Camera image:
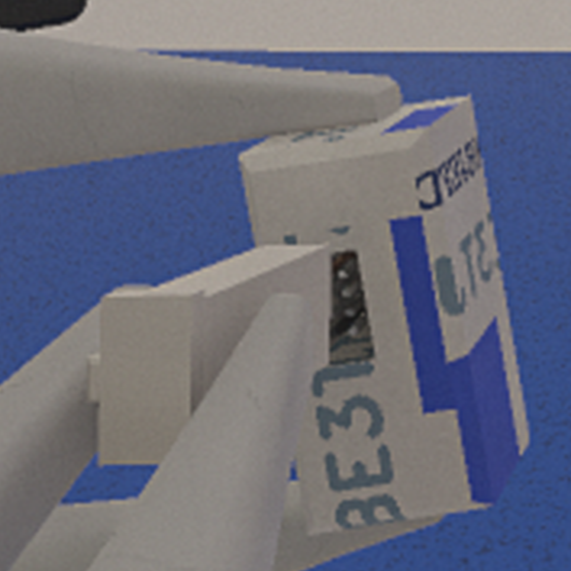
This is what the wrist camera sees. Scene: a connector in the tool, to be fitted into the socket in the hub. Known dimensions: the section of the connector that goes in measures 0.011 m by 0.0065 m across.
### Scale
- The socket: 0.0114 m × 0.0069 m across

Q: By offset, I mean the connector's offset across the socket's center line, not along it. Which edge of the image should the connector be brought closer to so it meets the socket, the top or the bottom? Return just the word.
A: bottom

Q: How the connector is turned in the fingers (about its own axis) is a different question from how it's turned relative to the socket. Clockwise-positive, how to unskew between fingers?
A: +5.5°

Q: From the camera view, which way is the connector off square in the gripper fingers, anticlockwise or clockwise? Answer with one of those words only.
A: anticlockwise

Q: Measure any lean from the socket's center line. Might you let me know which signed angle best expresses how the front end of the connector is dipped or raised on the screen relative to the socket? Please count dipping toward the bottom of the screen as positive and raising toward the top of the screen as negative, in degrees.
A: +8.0°

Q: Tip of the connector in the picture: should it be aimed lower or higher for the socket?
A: higher

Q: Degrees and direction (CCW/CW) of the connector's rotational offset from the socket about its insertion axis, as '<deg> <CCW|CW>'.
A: 6.8 CW

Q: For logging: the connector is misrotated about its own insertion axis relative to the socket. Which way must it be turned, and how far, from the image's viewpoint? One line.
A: counterclockwise 6.8 degrees

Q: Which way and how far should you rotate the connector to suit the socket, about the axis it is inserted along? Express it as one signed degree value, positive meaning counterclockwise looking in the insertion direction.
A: +6.8°

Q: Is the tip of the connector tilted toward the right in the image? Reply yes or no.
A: yes
